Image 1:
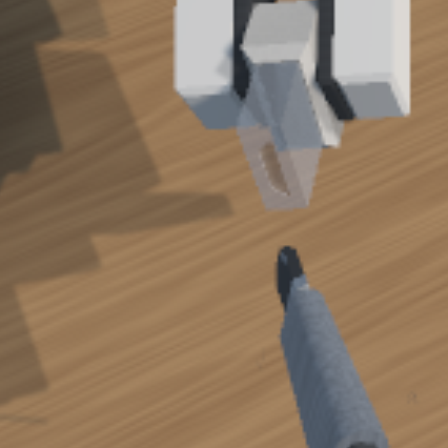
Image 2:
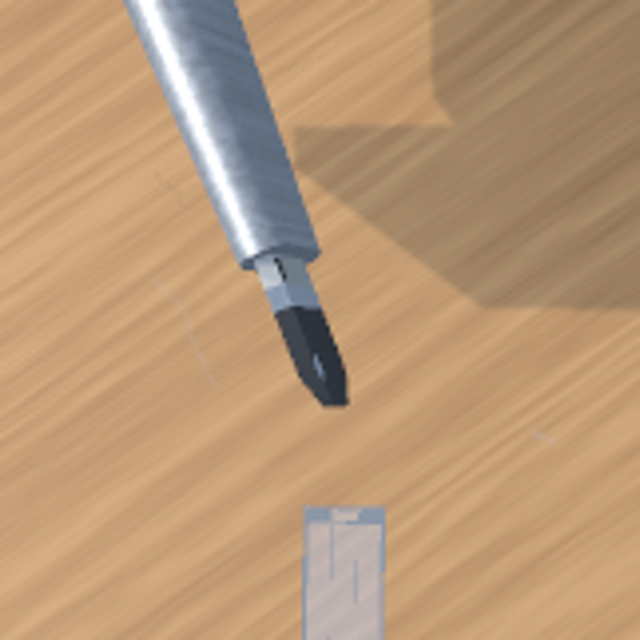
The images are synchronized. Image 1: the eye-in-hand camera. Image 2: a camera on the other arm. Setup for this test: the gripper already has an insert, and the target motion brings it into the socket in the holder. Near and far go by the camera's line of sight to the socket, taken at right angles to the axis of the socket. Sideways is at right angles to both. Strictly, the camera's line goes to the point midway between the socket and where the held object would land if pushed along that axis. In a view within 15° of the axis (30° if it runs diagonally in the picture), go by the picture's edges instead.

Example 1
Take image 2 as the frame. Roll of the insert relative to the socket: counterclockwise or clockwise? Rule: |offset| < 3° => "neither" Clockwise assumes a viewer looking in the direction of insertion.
Clockwise
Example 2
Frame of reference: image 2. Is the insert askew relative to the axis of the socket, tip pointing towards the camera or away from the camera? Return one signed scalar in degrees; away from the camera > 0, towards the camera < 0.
0.6
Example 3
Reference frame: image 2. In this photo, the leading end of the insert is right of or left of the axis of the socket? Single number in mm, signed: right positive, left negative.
-0.6
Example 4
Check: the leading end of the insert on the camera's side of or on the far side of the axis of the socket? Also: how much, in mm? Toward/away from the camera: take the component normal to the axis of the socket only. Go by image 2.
Far side, 5.6 mm
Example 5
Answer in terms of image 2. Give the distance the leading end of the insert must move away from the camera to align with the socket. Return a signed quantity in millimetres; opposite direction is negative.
-5.6
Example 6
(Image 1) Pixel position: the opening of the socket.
(273, 170)
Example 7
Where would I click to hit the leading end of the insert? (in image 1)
(280, 257)
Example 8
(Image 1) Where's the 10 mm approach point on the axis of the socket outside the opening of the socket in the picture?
(258, 227)
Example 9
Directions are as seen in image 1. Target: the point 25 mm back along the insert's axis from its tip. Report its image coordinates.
(330, 401)
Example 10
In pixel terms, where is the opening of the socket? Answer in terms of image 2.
(344, 515)
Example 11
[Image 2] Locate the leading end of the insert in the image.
(337, 405)
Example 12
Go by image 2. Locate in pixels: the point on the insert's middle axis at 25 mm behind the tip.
(214, 87)
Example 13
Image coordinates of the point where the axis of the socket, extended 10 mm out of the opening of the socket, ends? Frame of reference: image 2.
(347, 370)
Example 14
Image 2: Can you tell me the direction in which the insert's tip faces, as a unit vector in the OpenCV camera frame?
[0.36, 0.93, -0.03]
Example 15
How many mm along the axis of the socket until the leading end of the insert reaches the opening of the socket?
8.6 mm
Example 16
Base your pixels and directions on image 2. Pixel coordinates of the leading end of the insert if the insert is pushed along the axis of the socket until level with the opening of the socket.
(335, 523)
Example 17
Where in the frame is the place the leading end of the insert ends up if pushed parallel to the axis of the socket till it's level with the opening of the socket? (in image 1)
(292, 209)
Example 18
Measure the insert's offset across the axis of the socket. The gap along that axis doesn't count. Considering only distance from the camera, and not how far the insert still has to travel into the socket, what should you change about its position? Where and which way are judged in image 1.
Move it closer to the camera
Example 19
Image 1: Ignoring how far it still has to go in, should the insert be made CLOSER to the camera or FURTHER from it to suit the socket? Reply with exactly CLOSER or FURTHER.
CLOSER
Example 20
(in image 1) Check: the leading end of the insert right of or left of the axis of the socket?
Right
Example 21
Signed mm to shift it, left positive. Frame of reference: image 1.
3.2 mm
